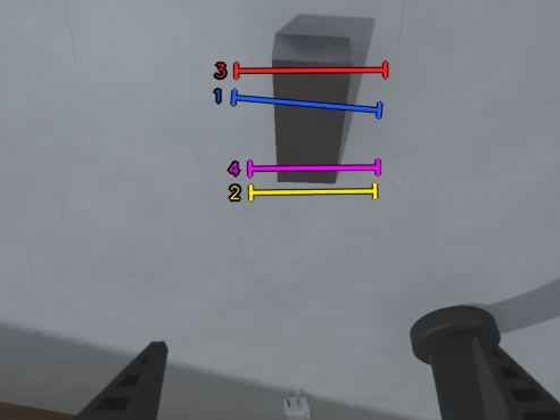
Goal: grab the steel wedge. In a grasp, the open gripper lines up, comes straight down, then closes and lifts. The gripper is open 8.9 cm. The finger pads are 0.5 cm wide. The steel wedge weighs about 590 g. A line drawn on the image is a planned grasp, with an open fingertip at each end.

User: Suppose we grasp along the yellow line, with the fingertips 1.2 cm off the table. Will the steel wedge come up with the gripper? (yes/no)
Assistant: no
